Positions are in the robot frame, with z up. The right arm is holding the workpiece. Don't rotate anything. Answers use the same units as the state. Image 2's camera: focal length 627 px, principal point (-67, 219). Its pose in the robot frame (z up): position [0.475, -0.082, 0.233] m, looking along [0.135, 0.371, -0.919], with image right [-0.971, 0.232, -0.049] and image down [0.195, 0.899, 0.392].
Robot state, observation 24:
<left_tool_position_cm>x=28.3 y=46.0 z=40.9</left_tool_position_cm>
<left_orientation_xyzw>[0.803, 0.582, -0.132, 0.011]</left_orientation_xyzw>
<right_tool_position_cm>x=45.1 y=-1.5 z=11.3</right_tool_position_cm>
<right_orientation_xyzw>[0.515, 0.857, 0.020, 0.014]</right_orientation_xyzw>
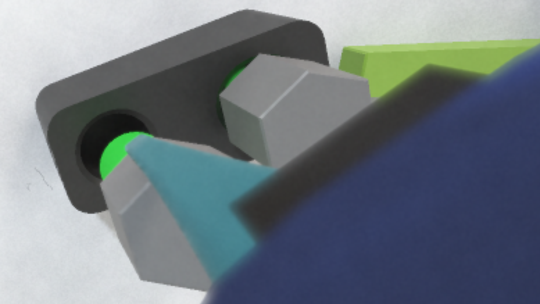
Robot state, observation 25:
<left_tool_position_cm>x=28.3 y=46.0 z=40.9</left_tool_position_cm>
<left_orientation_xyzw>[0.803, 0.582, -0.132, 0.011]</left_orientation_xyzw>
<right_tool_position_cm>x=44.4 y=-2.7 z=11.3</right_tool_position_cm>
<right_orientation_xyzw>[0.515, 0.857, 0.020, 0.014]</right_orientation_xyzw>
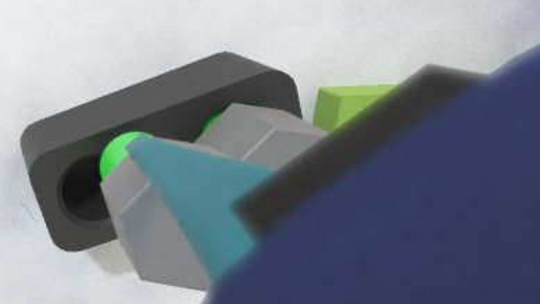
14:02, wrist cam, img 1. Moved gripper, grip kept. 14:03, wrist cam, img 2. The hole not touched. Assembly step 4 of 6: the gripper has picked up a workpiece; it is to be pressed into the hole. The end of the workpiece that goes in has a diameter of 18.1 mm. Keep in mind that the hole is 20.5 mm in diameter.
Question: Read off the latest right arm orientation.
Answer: [0.515, 0.857, 0.020, 0.014]
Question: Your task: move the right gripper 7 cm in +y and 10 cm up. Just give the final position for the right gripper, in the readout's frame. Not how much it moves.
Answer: x=44.4 y=4.3 z=21.3
